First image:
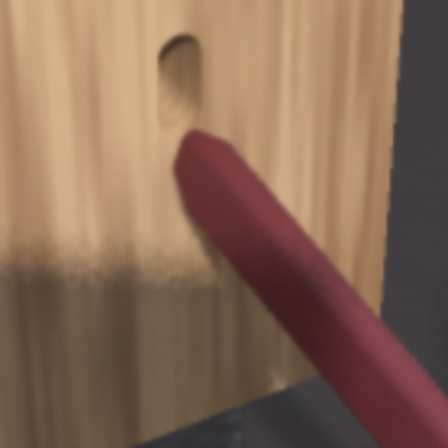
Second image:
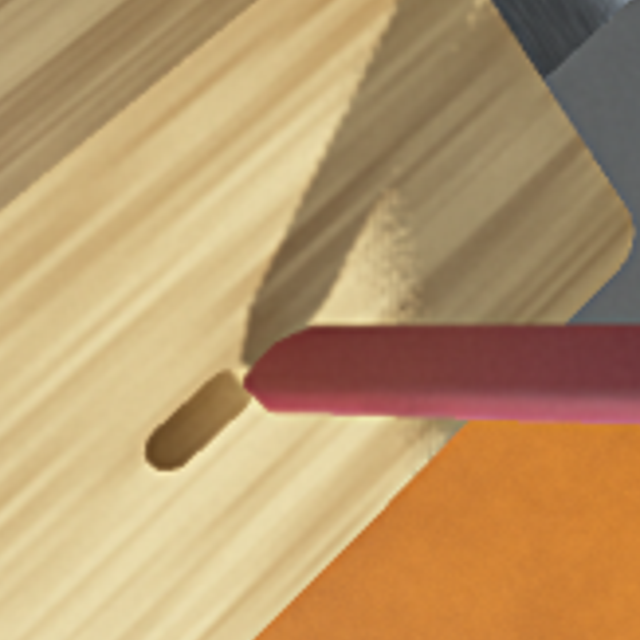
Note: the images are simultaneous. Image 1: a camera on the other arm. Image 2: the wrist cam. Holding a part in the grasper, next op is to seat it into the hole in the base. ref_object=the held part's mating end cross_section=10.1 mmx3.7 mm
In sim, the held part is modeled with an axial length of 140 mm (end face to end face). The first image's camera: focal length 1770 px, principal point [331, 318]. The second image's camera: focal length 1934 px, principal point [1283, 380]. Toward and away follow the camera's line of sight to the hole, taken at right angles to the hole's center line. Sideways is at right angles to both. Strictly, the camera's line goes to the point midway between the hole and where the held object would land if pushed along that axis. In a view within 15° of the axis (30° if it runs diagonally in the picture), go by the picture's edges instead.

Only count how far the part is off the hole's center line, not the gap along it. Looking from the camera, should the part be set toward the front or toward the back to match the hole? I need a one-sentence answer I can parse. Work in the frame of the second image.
It should be set toward the front.

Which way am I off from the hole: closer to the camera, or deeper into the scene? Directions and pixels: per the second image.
Deeper into the scene.

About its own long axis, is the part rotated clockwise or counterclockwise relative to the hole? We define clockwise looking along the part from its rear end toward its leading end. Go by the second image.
clockwise

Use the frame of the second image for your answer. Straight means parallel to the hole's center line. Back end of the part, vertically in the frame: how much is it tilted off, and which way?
18°, up

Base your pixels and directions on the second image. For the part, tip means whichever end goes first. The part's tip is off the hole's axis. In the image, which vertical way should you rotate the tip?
Up
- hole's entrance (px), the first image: [179, 84]
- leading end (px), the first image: [185, 150]
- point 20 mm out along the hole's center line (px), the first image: [284, 186]
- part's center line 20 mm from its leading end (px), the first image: [302, 290]
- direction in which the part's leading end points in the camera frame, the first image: [-0.60, -0.71, 0.38]
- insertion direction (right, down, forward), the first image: [-0.54, -0.54, 0.64]
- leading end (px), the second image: [267, 367]
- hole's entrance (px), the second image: [199, 420]
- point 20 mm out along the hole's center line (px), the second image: [333, 495]
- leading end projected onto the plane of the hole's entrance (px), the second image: [260, 363]
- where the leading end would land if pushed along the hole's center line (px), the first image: [180, 145]

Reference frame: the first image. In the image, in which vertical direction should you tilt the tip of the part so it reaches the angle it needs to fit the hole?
Down

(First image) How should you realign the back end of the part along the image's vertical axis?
Tilt it up
